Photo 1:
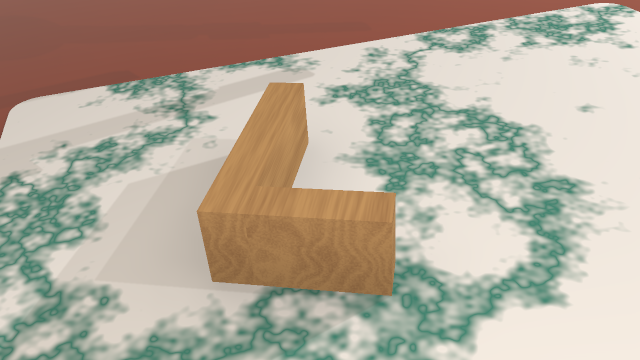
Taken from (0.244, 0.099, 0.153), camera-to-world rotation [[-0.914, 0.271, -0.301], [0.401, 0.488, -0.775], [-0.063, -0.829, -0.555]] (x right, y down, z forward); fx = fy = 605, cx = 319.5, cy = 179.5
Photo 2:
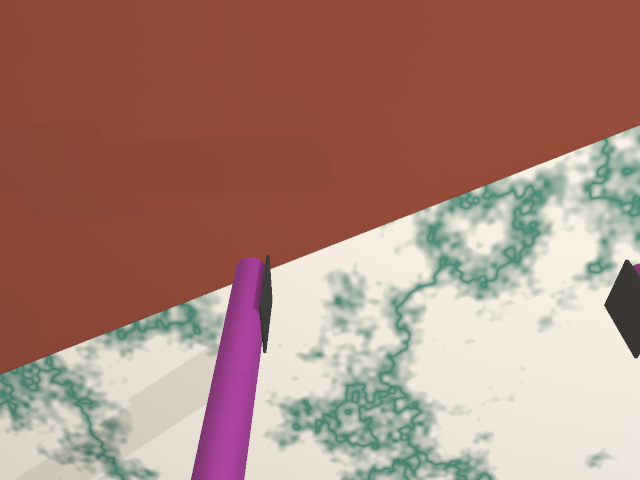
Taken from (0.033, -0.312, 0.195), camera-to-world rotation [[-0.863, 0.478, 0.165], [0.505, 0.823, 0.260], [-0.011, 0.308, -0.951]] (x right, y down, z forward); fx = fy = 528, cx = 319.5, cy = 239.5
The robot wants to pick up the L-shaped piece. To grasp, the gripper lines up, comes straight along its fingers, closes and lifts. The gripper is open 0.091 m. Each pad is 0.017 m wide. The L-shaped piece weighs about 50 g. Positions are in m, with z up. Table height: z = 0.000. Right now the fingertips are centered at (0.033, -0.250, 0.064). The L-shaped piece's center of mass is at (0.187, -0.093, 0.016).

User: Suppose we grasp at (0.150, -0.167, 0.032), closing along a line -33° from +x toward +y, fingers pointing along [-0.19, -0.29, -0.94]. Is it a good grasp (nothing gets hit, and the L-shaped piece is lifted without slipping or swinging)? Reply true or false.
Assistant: false
